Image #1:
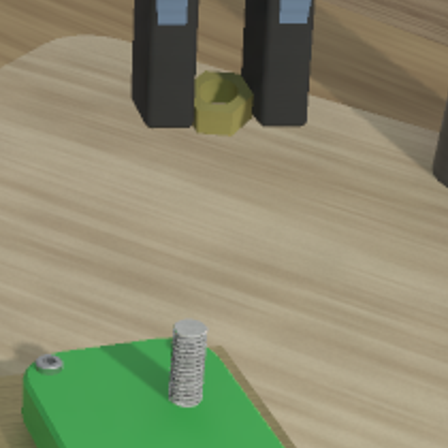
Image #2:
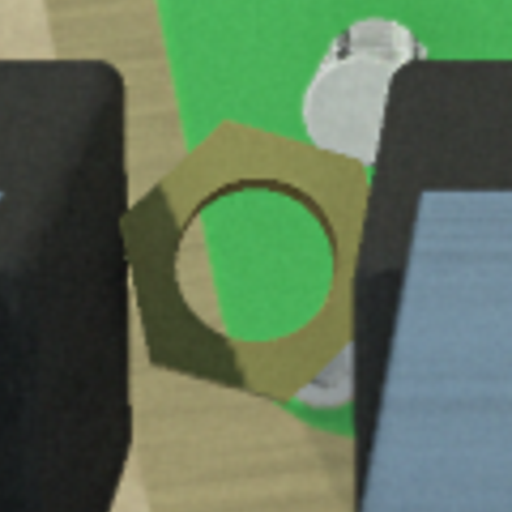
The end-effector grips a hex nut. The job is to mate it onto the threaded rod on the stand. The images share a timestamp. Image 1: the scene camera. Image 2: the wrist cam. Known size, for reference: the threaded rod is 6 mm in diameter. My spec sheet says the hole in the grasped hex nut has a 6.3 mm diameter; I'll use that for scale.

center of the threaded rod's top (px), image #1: (190, 327)
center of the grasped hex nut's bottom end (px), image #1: (218, 116)
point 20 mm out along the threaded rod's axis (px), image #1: (198, 223)
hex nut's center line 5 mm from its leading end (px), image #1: (218, 92)
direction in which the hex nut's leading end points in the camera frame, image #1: [0.03, 0.67, 0.74]
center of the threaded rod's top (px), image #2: (360, 112)
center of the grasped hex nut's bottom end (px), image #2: (254, 268)
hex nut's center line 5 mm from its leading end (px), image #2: (257, 259)
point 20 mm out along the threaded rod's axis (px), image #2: (332, 183)
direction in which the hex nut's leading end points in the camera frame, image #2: [-0.16, 0.23, 0.96]
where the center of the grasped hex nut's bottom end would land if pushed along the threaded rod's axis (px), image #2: (326, 108)
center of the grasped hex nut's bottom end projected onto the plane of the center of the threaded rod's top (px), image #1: (200, 327)
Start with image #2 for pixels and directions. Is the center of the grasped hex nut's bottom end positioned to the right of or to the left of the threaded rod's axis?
left
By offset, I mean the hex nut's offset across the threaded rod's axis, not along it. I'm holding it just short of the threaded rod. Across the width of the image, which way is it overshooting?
To the left.
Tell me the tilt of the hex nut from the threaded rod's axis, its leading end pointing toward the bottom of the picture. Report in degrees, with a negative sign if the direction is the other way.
16
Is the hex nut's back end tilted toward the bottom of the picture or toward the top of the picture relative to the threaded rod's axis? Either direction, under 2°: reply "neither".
up
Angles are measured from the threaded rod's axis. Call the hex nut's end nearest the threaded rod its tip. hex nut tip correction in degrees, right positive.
7
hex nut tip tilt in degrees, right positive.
-7
